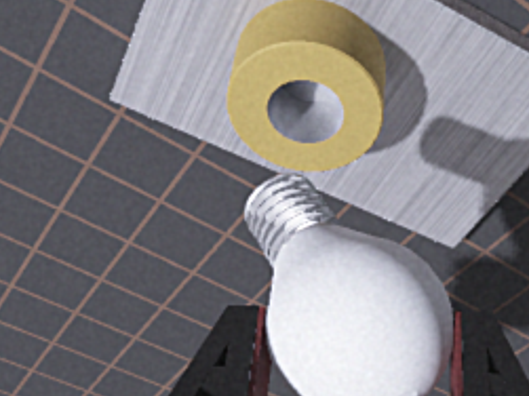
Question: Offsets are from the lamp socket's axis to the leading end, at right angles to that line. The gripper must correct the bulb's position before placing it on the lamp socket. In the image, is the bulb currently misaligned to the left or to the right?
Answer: To the left

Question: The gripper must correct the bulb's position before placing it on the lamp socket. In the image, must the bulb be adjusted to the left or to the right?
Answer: To the right

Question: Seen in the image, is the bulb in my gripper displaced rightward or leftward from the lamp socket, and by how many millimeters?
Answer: Leftward, 2.2 mm

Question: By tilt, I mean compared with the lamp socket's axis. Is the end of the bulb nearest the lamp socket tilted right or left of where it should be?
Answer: left

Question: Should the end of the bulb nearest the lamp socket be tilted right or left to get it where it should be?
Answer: right

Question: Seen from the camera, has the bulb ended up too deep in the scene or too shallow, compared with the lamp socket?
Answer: Too shallow

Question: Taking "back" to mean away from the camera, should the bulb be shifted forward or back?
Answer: back

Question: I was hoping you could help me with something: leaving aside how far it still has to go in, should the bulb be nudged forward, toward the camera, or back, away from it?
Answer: back
